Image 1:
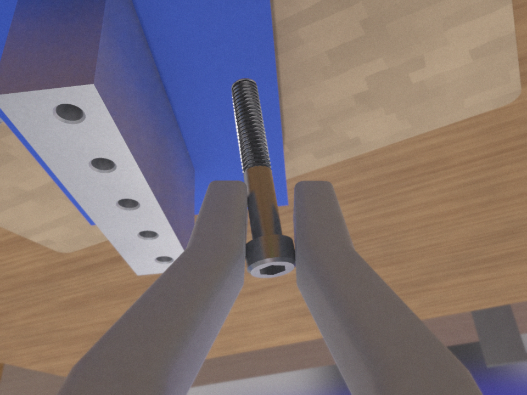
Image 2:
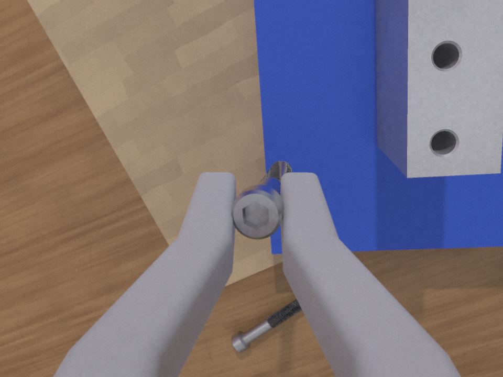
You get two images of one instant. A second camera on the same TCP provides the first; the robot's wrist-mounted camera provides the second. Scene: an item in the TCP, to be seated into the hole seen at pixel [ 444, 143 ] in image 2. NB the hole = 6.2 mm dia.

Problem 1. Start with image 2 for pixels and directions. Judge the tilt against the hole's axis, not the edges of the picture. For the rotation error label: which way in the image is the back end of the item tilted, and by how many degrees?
Left, 4.0°
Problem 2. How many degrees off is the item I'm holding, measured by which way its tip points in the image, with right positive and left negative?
4.0°
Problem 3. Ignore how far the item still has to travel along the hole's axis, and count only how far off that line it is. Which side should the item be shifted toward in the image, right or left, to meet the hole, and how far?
Right, 42 mm
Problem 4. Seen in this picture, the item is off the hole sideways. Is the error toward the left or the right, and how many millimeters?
Toward the left, 42 mm
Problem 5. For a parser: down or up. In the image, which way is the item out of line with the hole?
down
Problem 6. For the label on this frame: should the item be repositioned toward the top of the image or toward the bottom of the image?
Top
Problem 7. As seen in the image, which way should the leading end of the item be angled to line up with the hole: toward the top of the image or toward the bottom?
top
